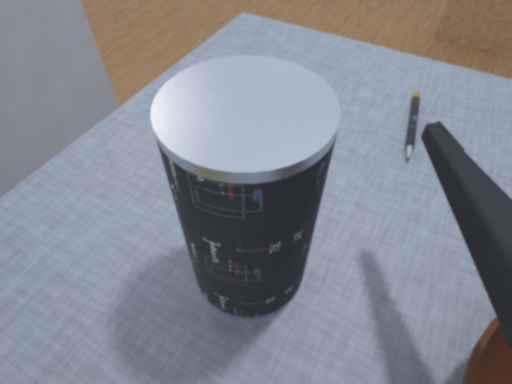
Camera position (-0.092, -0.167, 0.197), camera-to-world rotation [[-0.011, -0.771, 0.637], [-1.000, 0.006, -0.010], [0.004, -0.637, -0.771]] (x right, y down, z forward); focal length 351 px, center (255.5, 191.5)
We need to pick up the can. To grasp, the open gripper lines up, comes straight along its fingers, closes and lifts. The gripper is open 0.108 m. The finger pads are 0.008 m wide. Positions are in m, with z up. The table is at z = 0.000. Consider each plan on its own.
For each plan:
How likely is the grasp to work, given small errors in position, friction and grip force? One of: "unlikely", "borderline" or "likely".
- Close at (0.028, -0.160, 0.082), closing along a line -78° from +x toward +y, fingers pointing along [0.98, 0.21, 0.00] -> likely
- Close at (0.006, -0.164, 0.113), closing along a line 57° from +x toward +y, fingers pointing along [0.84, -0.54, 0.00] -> likely
